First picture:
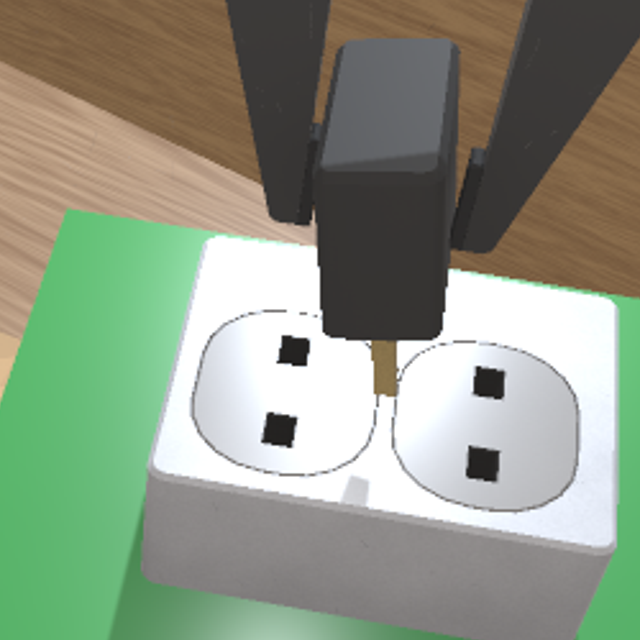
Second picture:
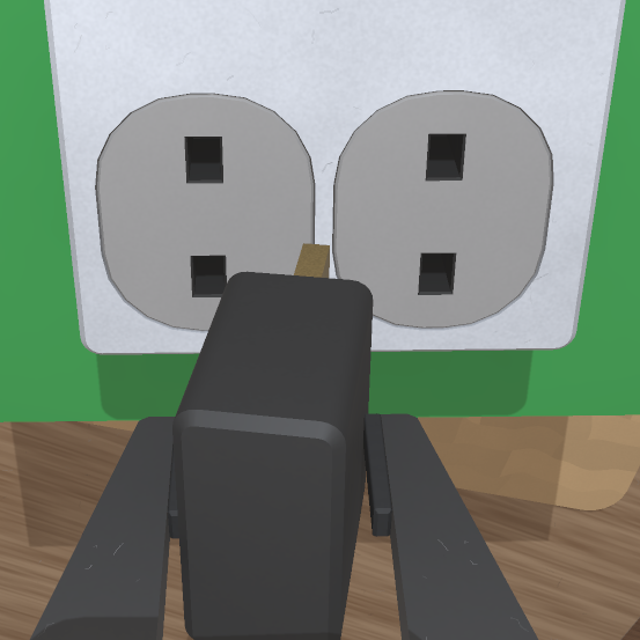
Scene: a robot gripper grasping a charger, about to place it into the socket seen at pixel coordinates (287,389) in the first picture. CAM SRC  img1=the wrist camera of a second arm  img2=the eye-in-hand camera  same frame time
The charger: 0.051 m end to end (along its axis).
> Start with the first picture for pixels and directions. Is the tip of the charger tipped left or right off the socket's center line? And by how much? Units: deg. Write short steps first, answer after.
Tip at (391, 343)
50 mm back along its center line: (388, 107)
If it were straight, that would be at (445, 112)
The difference has a component of 56.4 px left
At about 6.42 px/mm, that's 56.4 / 6.42 = 8.8 mm
Its rear end leans asin(8.8 / 50) = 10° that way, so its tip points right
Answer: Right, 10 degrees
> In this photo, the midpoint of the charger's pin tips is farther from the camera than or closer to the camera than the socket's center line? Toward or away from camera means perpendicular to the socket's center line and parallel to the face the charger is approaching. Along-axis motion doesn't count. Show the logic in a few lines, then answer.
The first picture: tip at (391, 343), socket at (287, 389)
The second picture: tip at (315, 322), socket at (206, 220)
Let g be the gap along the axis, d the offset away from the first picture's camera, and s the offset to the right in the first picture
s ≈ 17.6 mm
In the first picture it looks 11.1 mm out along the axis: 0.7 g + 0.71 d - 0.03 s = 11.1
In the second picture it looks 14.5 mm out along the axis: 0.47 g - 0.88 d - 0.07 s = 14.5
Solving: g = 22.5 mm, d = -5.8 mm
Answer: Closer
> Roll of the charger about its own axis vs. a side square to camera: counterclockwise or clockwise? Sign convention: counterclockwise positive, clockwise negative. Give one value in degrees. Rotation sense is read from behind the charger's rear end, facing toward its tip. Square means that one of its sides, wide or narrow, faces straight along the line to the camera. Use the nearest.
-6
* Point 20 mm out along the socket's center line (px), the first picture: (299, 314)
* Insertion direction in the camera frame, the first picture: [-0.04, 0.61, 0.79]
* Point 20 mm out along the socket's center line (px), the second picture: (201, 281)
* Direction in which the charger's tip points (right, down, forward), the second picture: [0.17, -0.52, 0.83]
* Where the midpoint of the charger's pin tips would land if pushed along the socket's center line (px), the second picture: (310, 251)
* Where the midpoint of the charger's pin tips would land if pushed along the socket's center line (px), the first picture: (372, 426)
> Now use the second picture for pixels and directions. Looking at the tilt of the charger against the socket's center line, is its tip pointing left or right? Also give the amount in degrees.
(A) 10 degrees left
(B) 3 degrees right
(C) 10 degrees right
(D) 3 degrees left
C
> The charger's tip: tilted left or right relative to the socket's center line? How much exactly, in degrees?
Right, 10 degrees
